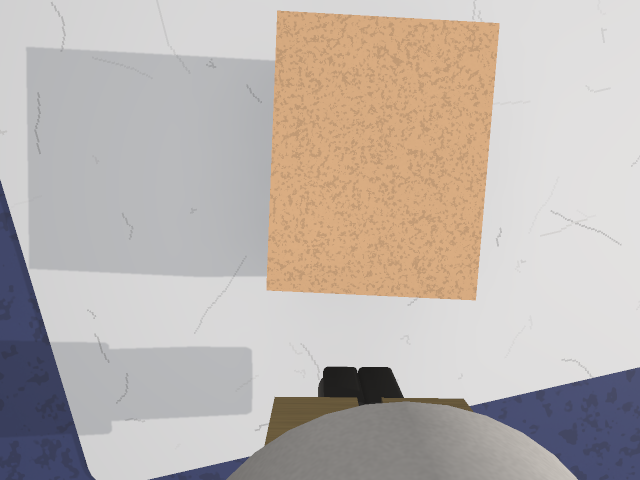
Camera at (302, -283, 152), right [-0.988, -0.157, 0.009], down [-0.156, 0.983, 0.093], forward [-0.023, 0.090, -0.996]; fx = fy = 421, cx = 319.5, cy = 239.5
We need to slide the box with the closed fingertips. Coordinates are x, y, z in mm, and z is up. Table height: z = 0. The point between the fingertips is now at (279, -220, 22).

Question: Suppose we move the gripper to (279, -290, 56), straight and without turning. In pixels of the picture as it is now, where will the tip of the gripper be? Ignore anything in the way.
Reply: (421, 183)

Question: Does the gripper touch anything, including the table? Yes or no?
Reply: Yes
